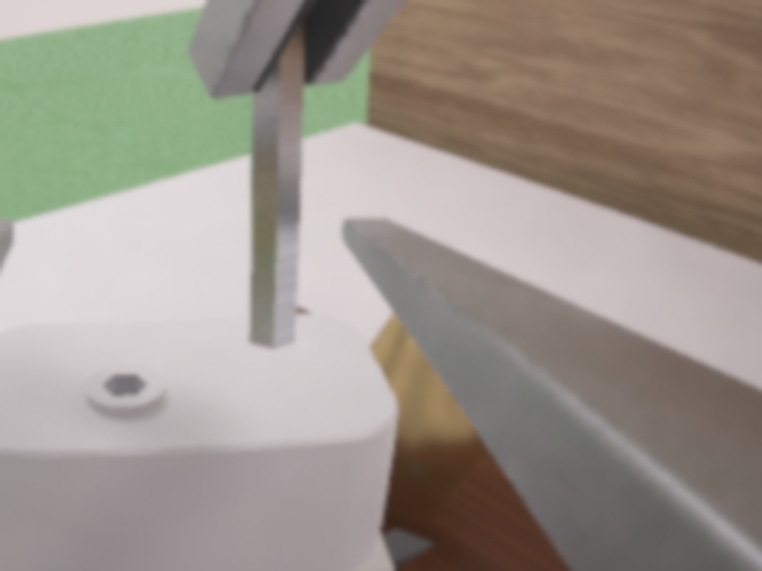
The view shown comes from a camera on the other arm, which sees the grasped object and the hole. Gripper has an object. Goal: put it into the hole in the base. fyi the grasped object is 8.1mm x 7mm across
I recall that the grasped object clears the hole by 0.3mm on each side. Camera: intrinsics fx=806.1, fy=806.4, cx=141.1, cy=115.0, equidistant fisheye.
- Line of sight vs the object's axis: 61°
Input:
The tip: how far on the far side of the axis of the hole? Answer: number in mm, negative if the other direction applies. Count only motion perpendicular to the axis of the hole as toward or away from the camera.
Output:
-19.3
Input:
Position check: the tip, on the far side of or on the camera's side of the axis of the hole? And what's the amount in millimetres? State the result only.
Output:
Camera's side, 19.3 mm
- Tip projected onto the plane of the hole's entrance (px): (266, 443)
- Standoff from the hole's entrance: 20.7 mm
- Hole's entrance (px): (124, 384)
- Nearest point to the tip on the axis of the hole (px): (120, 287)
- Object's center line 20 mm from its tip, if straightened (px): (274, 219)
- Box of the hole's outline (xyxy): [102, 374, 146, 396]
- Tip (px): (271, 338)
